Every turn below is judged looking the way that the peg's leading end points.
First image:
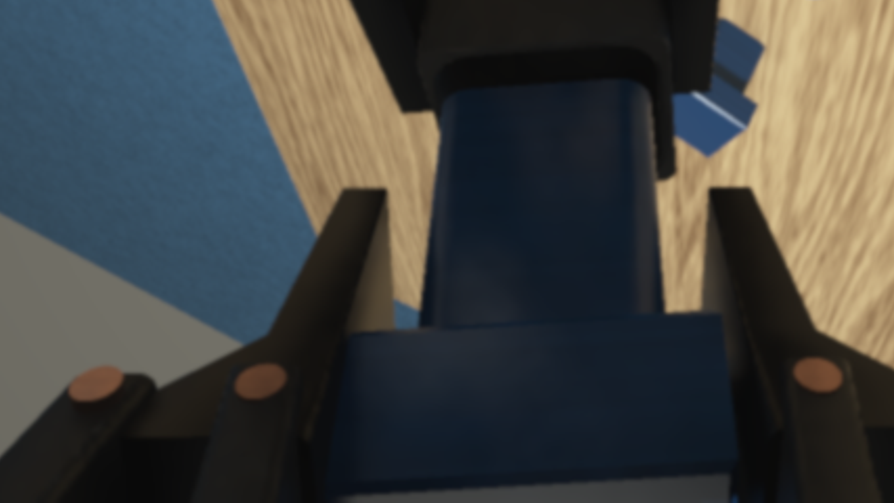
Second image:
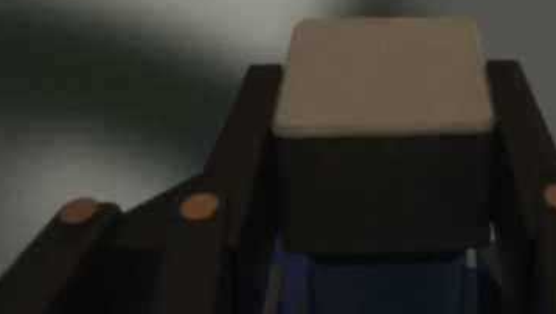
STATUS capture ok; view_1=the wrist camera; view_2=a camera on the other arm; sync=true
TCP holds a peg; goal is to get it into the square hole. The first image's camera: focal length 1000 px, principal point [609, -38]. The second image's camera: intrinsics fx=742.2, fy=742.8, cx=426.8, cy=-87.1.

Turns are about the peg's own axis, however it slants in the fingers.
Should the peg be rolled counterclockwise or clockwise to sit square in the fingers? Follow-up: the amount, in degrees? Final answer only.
6.5° clockwise
